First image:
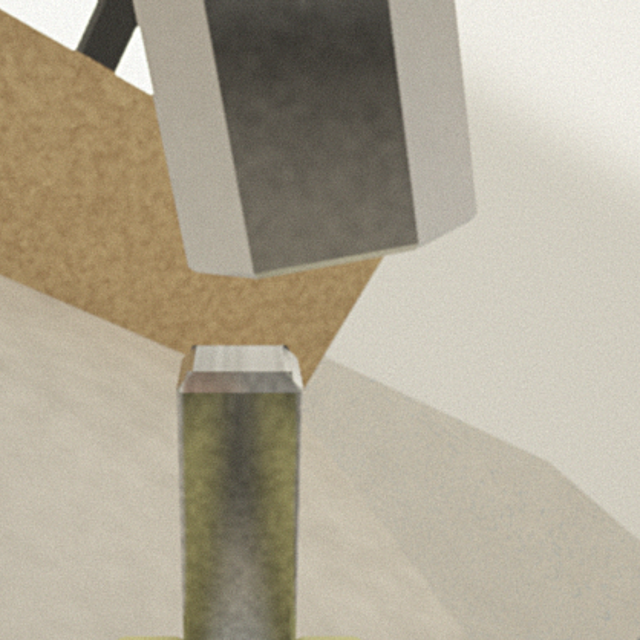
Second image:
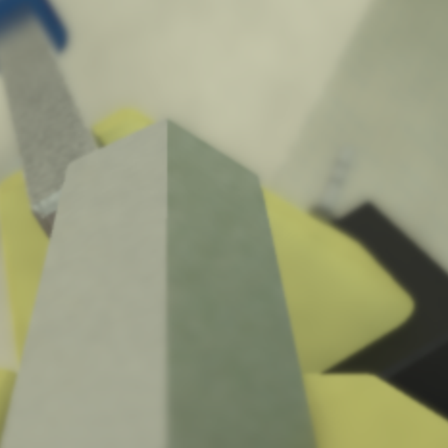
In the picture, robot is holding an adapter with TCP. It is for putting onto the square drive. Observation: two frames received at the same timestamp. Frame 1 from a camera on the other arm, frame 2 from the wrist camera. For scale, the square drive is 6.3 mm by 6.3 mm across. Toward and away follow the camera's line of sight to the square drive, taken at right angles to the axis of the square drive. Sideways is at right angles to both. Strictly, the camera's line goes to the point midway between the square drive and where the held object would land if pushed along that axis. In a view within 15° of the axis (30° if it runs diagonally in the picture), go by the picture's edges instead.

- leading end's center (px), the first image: [331, 247]
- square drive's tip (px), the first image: [239, 357]
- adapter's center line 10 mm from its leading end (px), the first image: [297, 31]
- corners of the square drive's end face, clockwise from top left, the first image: [191, 344], [287, 344], [292, 372], [186, 372]
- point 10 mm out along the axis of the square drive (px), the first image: [239, 157]
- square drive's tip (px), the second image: [90, 224]
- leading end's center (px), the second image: [160, 218]
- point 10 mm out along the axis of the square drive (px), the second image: [110, 277]
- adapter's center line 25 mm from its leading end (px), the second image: [156, 424]
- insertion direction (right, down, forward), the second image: [-0.16, -0.26, 0.95]
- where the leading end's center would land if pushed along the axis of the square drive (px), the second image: [145, 191]
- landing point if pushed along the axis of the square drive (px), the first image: [327, 357]

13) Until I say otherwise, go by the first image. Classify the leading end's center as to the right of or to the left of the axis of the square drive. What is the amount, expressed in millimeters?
right, 5 mm

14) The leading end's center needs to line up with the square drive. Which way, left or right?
left

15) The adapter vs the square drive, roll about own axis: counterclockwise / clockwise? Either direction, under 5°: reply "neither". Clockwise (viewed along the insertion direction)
clockwise

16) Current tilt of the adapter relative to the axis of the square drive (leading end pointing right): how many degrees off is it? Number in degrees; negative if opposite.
11

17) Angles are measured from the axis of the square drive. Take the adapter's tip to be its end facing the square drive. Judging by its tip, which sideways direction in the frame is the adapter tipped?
Right

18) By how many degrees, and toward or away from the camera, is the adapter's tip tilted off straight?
2 degrees, toward the camera.
